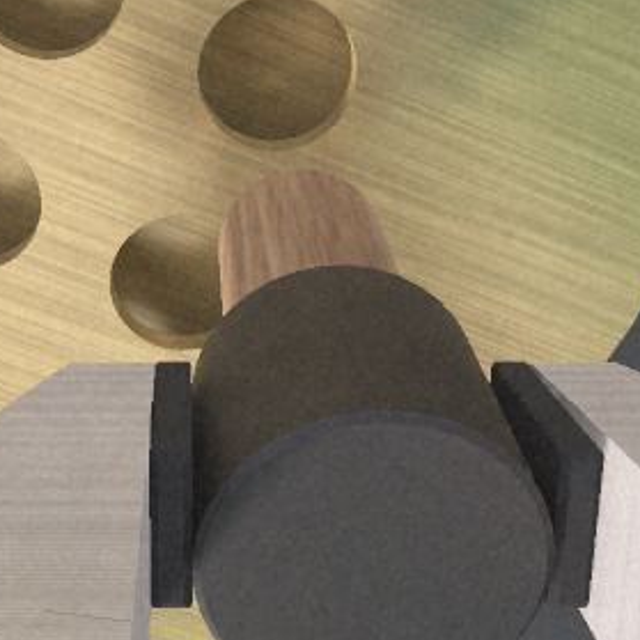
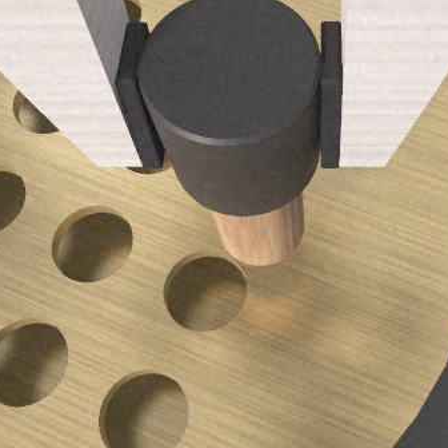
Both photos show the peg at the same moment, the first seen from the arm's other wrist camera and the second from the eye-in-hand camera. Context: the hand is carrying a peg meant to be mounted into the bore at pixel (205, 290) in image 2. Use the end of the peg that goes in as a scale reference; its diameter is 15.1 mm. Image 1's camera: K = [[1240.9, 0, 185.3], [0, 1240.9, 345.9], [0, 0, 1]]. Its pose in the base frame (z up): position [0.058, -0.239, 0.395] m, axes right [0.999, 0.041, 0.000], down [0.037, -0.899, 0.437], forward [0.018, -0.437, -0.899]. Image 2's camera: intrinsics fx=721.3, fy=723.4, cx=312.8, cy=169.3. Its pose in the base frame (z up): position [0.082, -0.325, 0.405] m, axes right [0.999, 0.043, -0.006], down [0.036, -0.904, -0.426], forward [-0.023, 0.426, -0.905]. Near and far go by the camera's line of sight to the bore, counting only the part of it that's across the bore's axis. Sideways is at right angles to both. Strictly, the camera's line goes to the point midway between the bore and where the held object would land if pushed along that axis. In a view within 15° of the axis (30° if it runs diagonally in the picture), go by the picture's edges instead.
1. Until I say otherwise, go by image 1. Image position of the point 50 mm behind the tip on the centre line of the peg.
[372, 569]
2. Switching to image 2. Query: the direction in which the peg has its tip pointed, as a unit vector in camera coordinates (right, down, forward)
[0.01, 0.43, 0.90]
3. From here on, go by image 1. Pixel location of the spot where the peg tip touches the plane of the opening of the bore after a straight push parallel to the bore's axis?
[290, 206]
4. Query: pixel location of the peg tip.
[299, 247]
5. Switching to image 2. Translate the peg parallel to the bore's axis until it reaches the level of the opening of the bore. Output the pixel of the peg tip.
[265, 245]
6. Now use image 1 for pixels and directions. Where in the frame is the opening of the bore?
[183, 284]
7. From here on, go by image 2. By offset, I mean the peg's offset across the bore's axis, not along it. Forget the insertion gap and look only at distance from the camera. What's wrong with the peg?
Too far from the camera.
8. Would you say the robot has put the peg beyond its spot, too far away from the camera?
Yes
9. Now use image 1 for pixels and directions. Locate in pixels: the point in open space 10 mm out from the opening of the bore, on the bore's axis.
[183, 324]
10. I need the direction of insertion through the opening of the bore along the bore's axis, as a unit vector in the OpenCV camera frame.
[0.00, -0.44, 0.90]
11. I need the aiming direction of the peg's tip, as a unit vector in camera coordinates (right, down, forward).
[0.00, -0.44, 0.90]
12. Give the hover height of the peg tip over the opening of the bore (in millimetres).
11.3 mm
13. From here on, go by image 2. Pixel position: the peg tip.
[261, 224]
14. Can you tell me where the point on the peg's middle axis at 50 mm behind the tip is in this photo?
[229, 63]
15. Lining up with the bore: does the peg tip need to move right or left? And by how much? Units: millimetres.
left, 13.1 mm
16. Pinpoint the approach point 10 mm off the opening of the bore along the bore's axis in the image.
[196, 273]
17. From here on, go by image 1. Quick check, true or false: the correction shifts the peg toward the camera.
False
